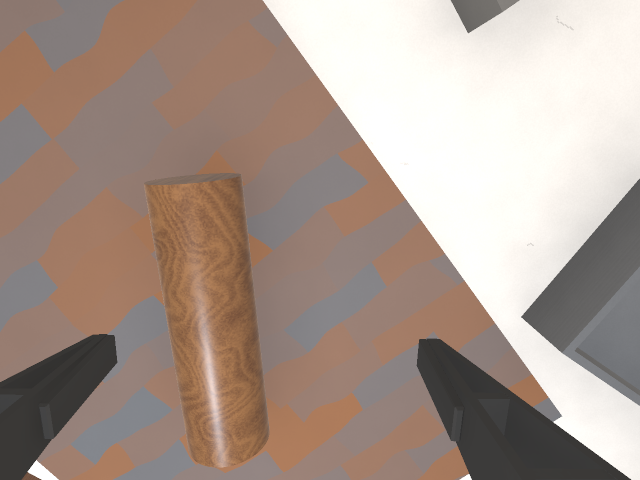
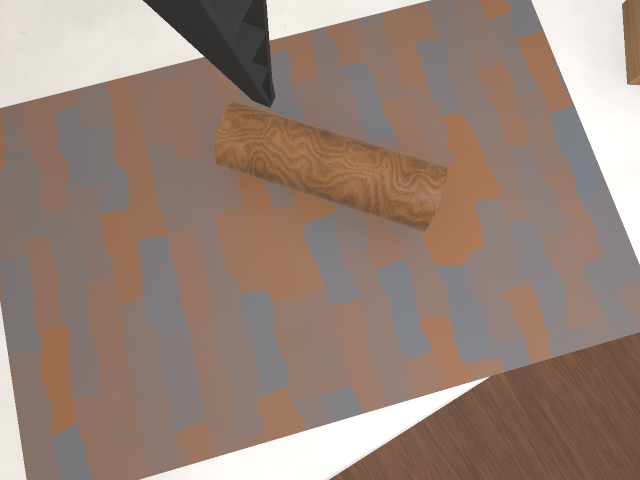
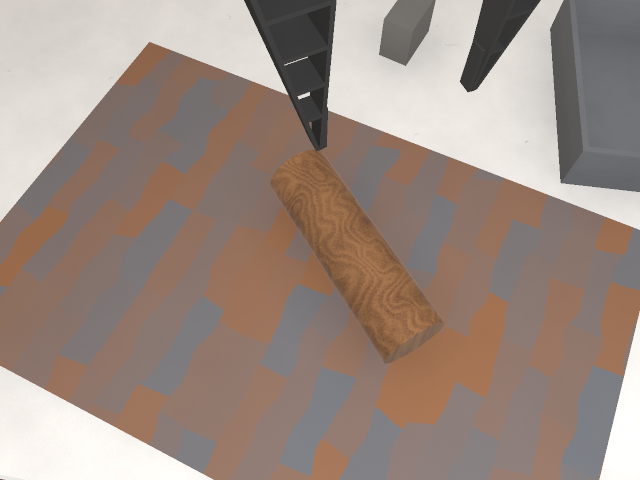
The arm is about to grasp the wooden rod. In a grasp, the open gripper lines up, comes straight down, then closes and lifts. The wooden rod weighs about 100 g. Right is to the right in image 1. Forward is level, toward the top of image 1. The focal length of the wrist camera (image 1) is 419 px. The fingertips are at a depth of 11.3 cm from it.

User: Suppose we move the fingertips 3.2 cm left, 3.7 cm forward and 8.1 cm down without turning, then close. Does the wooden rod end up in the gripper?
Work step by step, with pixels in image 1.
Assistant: Open fingertips: [115, 177] and [303, 182]
Their height above the table: 1.8 cm
Way in: clear.
The fingers overlap it by 2.2 cm from their tips.
Width at the pads: 3.9 cm
Once gripped, the pads press on it head-on.
Weight: about 100 g
Center of mass: [213, 318], 6.4 cm horizontally from the middle of where it's gripped
The pads can hold that.
Answer: Yes

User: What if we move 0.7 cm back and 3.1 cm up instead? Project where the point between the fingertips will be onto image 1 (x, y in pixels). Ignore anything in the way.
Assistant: [255, 456]

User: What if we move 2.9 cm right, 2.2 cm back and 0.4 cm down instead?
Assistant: [370, 408]

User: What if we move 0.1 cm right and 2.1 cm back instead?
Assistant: [275, 416]

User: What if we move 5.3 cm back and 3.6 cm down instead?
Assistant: [281, 426]

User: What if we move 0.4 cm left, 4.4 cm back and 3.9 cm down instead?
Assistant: [270, 402]

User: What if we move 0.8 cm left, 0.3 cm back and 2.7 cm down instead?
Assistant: [252, 318]

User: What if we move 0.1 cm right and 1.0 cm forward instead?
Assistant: [272, 317]
